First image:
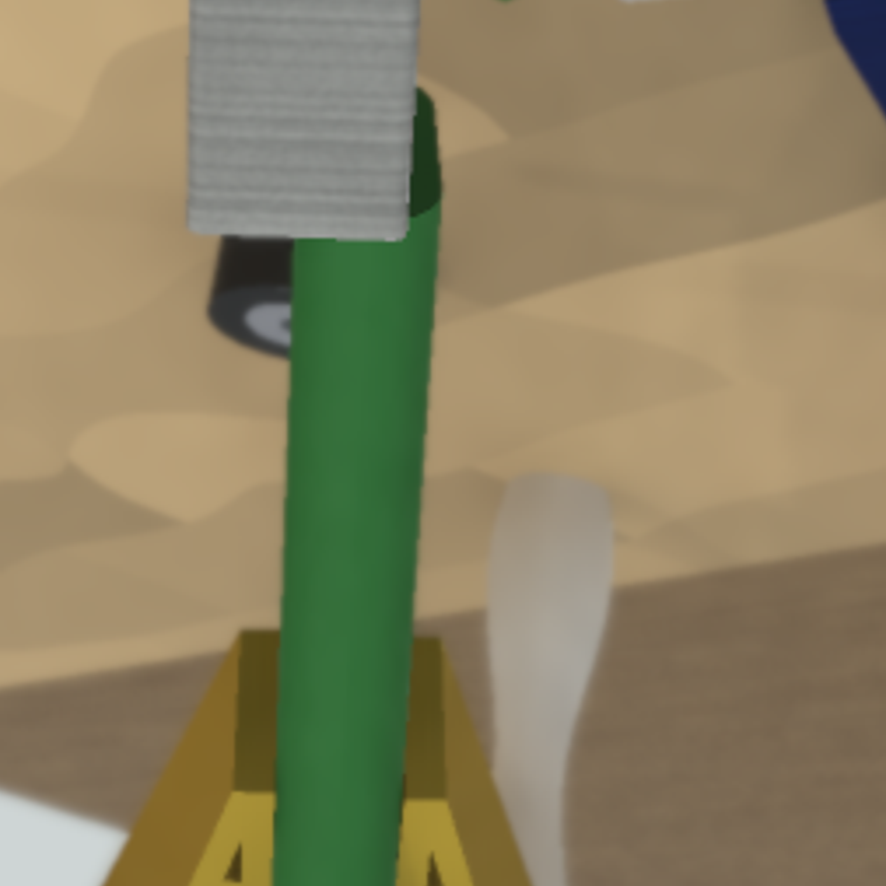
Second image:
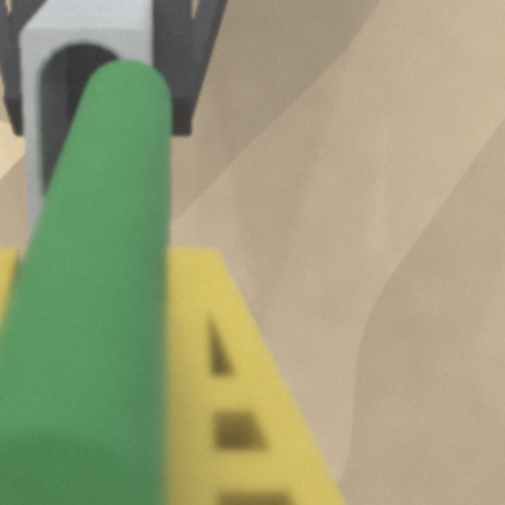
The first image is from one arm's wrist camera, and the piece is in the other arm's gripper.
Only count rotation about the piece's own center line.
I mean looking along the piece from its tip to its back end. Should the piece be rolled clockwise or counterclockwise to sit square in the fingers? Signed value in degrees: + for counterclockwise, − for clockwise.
0
